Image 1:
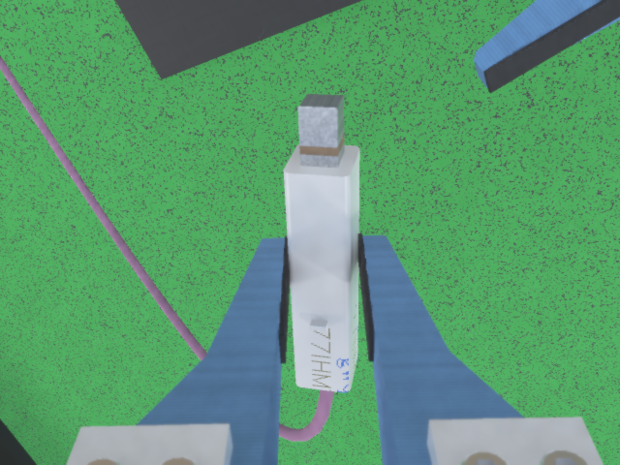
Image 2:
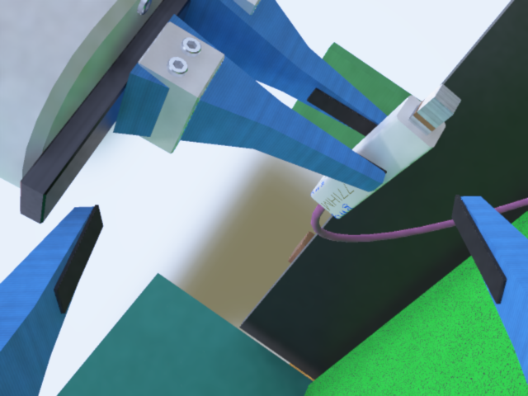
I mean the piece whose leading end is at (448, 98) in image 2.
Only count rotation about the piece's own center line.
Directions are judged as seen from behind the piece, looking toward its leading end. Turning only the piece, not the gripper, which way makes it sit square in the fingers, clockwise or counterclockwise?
clockwise

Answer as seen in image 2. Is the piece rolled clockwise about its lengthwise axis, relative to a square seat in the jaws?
yes

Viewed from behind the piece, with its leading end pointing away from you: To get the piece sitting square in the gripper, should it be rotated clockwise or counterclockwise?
clockwise
